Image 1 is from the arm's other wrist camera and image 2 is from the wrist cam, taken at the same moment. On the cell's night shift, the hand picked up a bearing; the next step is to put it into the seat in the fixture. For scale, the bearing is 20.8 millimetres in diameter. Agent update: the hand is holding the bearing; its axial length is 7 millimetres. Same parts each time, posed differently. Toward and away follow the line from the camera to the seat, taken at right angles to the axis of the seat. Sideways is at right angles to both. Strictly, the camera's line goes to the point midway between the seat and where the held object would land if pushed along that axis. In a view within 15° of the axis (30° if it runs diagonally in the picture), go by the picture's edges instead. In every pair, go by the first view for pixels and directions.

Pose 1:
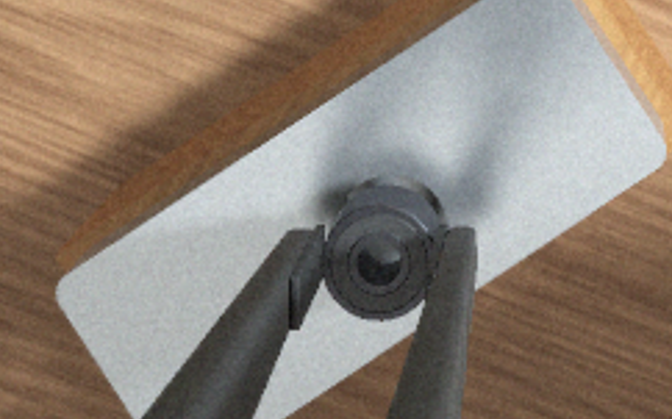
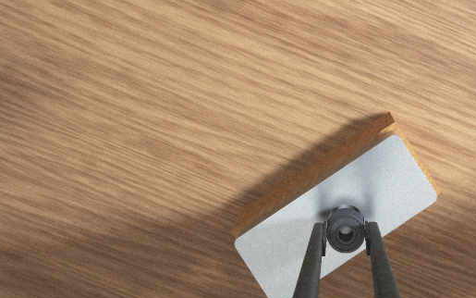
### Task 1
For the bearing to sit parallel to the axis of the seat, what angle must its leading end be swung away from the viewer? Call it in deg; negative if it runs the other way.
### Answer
0

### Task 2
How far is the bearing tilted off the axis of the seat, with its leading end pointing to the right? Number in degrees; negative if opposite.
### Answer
0

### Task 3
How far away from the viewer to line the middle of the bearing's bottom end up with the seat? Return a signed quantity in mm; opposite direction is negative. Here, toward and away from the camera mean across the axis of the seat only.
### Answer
0.0
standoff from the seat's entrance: 3.4 mm

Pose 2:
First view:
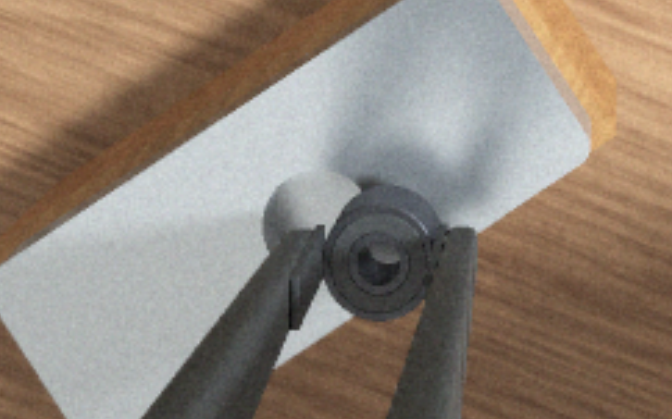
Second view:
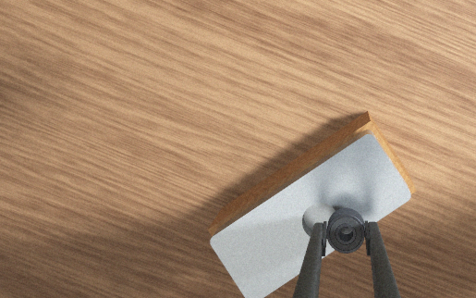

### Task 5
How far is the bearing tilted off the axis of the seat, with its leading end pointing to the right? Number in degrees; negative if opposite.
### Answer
+3
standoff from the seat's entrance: 5.4 mm

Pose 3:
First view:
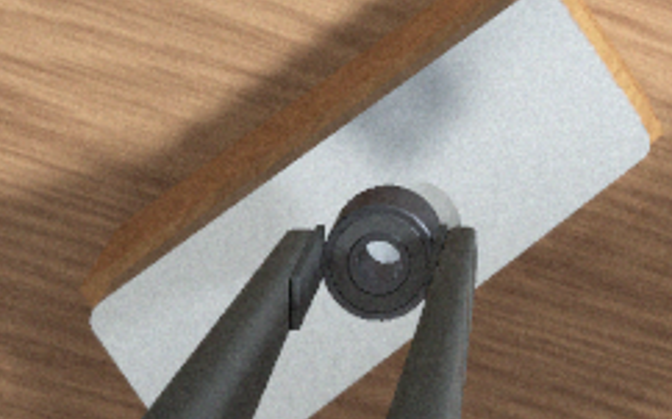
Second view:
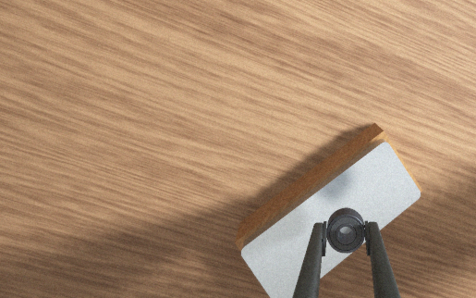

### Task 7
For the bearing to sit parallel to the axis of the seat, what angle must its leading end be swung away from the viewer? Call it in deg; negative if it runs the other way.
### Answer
+4

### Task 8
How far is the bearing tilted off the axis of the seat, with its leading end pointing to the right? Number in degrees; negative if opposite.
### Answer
+9

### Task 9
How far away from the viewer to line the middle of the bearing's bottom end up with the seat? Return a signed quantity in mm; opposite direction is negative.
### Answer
+12.4
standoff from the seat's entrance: 27.6 mm

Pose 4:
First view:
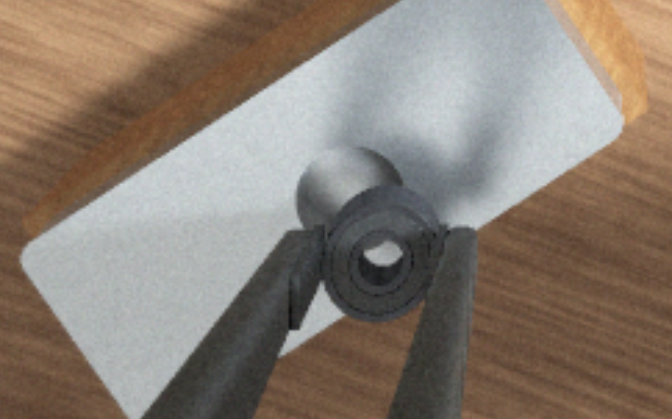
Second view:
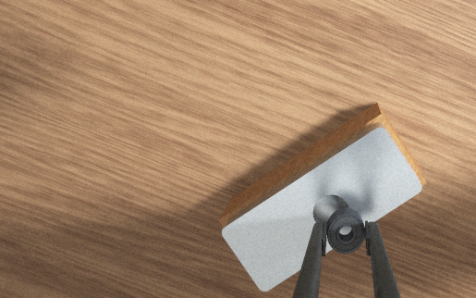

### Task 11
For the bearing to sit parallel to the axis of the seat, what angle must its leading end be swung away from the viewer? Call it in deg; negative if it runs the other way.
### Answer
-9

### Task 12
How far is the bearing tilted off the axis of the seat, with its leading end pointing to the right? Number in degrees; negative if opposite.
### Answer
-4

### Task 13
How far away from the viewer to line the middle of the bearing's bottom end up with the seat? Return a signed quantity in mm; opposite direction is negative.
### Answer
-1.4
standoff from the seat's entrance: 6.0 mm

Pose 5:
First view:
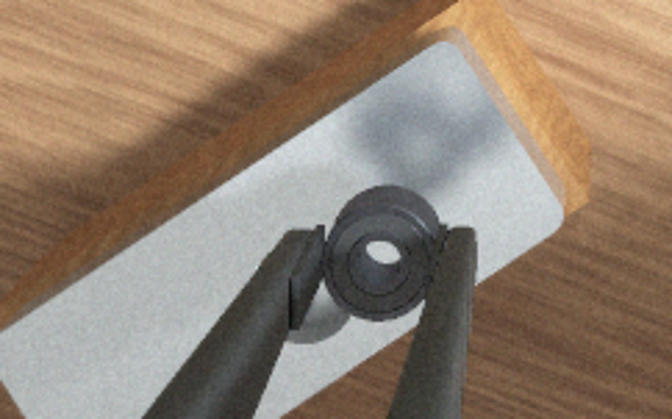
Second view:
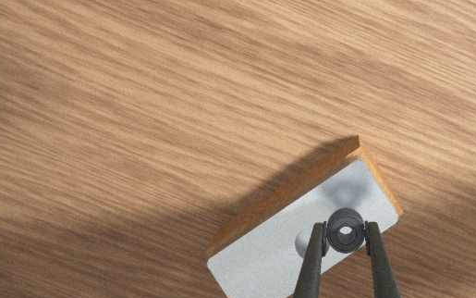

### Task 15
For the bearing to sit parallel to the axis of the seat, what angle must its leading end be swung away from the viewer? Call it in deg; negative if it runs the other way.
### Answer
-1

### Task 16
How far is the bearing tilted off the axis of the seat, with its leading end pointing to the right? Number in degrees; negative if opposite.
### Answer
0

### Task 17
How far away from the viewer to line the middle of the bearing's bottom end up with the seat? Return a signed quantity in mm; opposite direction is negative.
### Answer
+25.3
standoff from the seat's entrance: 16.2 mm

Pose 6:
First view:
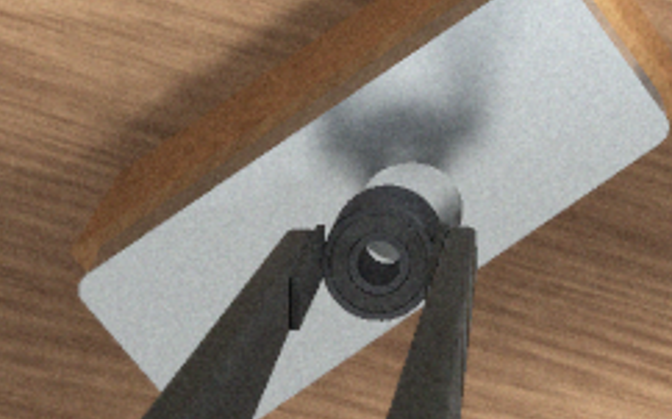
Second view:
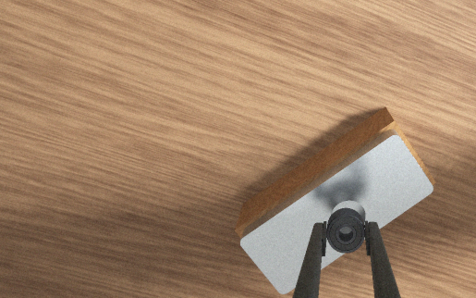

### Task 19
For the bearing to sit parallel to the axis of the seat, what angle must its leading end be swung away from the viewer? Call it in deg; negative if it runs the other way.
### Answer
-6

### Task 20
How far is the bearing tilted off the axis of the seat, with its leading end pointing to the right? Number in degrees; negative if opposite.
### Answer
+6

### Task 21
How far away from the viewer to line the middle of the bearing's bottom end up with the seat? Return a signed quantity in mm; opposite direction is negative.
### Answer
+2.8
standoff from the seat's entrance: 12.1 mm
